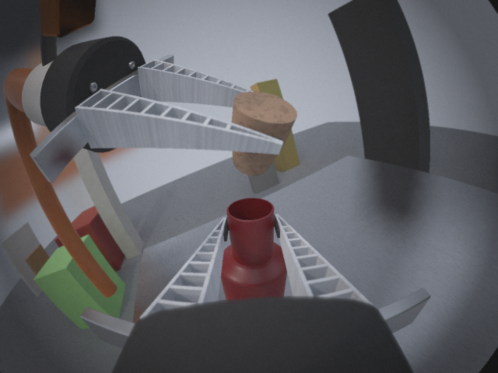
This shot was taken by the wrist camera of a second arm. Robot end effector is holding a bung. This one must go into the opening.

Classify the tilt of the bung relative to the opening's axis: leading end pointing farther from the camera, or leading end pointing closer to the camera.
farther

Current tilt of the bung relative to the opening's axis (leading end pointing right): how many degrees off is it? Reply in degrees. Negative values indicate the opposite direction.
-13

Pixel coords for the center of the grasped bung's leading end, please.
[251, 161]

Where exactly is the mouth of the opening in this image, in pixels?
[250, 208]

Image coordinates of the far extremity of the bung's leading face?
[252, 150]

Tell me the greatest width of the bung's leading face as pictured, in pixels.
36 px

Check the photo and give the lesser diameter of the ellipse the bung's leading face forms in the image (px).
25 px

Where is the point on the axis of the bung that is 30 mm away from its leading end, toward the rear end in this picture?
[262, 118]

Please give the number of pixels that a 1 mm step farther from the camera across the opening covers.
0.8

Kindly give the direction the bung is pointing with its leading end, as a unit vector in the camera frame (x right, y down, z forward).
[-0.15, 0.63, 0.76]

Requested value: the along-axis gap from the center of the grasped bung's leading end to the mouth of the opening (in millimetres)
31.3 mm

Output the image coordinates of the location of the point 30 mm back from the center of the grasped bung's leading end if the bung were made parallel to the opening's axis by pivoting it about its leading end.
[247, 109]

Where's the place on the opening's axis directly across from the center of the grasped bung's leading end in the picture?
[247, 161]

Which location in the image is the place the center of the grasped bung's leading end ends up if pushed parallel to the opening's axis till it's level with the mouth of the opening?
[253, 208]
